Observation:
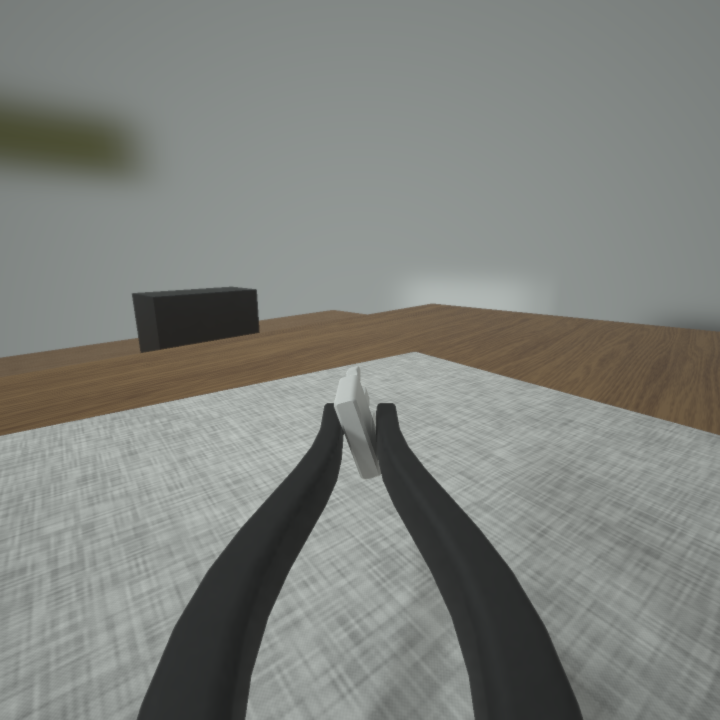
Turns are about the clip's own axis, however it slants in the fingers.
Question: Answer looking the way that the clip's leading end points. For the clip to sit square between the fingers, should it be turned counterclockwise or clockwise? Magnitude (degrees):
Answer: 18° clockwise
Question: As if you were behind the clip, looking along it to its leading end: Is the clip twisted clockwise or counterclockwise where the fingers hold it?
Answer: counterclockwise
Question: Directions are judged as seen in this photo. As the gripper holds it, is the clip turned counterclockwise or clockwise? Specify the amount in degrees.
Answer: 18° counterclockwise
